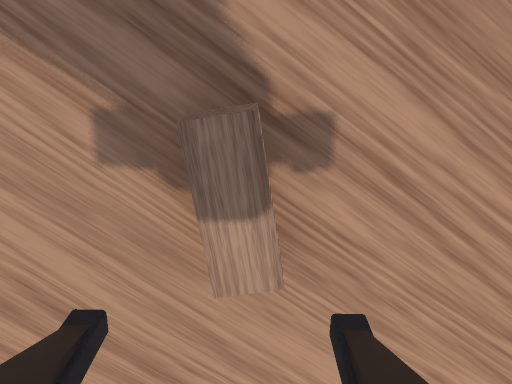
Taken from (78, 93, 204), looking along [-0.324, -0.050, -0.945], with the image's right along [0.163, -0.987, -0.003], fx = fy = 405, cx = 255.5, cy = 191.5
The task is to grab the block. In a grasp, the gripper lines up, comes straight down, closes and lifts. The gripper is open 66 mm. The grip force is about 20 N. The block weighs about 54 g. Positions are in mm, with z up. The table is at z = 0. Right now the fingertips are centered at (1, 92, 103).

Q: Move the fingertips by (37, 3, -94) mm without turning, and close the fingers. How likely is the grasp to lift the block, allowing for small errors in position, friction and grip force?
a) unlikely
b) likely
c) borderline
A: b
